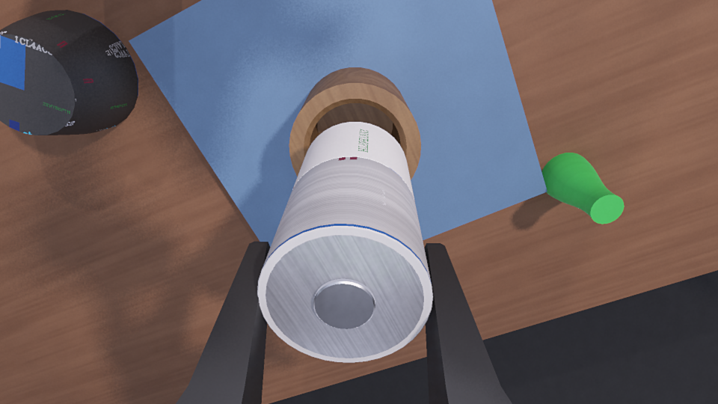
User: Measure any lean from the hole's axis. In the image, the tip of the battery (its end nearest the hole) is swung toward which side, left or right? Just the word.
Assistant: right

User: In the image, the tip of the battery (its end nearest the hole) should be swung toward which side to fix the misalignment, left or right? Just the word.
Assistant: left

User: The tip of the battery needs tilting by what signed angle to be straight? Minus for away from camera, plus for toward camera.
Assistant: -2°

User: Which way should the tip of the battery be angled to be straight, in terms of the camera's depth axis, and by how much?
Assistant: Away from the camera, 2°

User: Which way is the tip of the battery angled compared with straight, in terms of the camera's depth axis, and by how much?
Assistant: Toward the camera, 2°
